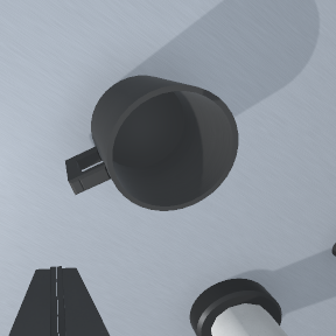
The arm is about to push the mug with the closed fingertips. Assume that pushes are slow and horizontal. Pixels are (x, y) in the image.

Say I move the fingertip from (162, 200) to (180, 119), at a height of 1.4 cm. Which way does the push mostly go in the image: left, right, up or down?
up

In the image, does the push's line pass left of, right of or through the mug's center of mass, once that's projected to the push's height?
Right of it

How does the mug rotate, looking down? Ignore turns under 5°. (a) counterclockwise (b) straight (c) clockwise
a
